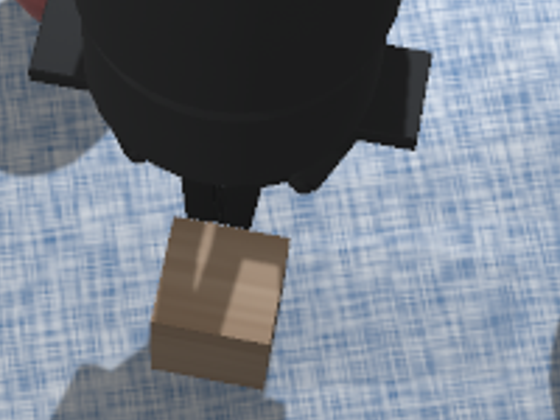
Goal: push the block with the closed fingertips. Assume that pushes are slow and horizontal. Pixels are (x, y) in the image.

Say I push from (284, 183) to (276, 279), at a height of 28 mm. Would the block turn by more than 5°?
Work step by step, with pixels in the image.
In the image, it goes mostly down.
The center of mass is at (219, 304). Projected to the push's height, it's at (220, 288).
The push's line passes right of the center of mass.
Pushing down, right of the center of mass, turns it clockwise.
Answer: Yes
